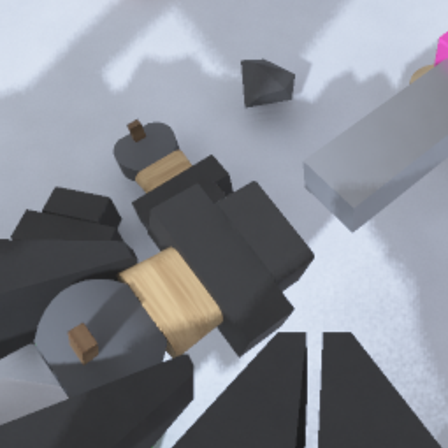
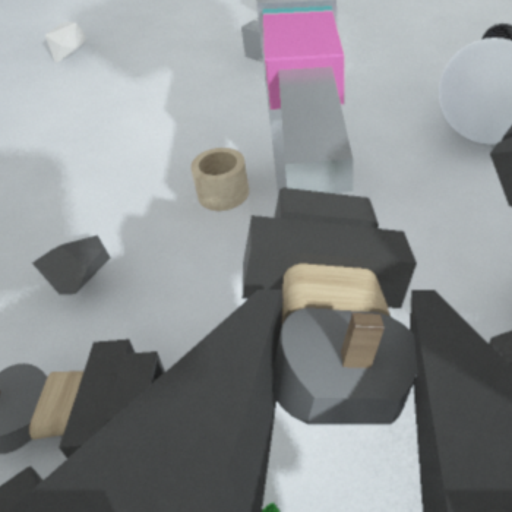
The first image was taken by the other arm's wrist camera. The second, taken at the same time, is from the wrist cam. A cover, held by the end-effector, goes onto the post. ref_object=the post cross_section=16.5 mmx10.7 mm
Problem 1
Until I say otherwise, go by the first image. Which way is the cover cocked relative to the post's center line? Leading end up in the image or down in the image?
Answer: Down
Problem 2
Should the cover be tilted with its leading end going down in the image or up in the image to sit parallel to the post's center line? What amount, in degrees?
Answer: 3.5 degrees up
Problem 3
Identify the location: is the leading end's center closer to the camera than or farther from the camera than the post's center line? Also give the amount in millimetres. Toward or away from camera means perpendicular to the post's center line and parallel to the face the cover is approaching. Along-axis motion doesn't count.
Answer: 1.5 mm farther
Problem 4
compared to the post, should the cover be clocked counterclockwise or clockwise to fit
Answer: counterclockwise
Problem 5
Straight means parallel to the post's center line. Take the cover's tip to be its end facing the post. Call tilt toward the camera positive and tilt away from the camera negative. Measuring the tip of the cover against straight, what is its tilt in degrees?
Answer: -9.4°
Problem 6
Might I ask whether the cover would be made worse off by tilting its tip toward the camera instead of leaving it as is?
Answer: No
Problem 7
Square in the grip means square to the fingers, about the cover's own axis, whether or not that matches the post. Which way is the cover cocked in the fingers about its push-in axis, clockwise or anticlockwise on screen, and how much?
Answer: clockwise, 13.9°
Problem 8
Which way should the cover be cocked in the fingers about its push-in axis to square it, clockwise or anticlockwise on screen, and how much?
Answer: anticlockwise, 13.9°
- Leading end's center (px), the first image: (277,231)
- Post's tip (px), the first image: (328,197)
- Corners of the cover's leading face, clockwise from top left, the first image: (254,178), (316,255), (298,281), (242,209)
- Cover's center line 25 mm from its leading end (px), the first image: (179,295)
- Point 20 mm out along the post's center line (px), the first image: (257,250)
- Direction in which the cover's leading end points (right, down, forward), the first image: [0.72, -0.46, 0.52]
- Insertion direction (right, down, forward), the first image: [0.74, -0.55, 0.37]
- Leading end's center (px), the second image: (319,219)
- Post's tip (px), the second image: (320,178)
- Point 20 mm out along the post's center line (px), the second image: (328,236)
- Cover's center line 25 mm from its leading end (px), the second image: (333,293)
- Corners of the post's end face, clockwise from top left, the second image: (284,164), (353,158), (353,191), (288,197)
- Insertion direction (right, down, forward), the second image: [-0.16, -0.61, 0.77]
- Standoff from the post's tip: 13.5 mm
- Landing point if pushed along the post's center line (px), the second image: (314,181)
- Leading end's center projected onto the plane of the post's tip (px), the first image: (324,196)
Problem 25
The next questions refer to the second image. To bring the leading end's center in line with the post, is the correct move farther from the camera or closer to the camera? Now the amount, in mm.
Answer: 0.9 mm closer
